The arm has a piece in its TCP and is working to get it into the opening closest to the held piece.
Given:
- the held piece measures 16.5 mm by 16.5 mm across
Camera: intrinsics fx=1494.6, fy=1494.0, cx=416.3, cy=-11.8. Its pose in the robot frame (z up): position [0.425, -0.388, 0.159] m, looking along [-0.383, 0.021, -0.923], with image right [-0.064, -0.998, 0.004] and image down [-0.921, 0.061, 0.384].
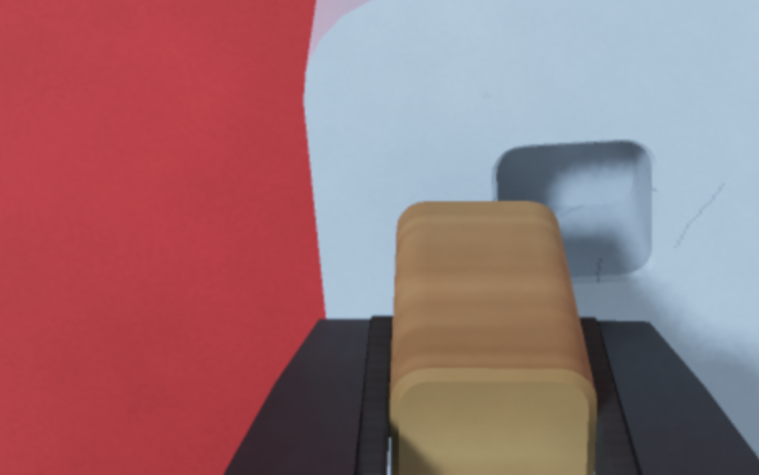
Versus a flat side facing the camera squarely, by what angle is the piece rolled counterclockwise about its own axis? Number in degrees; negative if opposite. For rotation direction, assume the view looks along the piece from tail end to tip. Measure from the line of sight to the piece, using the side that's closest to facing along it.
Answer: -5.2
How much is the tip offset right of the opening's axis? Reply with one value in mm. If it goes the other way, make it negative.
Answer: -11.2
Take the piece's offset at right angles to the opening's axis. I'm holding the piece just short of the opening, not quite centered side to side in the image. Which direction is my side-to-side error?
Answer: Leftward.
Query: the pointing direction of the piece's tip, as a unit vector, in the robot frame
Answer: [-0.13, 0.00, -0.99]
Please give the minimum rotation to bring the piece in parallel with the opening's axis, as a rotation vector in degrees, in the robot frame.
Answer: [0, -8, 0]
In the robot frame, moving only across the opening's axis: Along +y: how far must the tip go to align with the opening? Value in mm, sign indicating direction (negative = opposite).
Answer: -11.2
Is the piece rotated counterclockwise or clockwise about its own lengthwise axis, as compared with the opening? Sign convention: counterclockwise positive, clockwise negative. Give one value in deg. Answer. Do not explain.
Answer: -3.9
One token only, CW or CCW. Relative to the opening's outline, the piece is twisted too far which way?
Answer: CW
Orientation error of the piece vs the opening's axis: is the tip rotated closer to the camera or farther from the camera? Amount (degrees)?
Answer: Farther, 7.5 degrees
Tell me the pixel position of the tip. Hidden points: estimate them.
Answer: [476, 273]
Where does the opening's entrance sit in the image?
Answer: [575, 214]
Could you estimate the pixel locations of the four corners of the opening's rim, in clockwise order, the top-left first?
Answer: [495, 151], [652, 142], [653, 275], [501, 284]
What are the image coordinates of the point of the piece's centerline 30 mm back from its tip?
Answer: [489, 432]
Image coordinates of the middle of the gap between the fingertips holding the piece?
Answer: [483, 341]
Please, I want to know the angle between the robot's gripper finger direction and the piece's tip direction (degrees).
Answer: 4.8 degrees
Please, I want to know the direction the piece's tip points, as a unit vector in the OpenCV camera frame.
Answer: [0.00, -0.26, 0.97]
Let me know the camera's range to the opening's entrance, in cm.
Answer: 16.5 cm
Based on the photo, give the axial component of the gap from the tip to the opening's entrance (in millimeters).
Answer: 10.0 mm
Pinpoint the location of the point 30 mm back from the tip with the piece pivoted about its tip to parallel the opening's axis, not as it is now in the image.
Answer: [491, 472]
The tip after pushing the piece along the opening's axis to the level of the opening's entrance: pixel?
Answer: [473, 221]
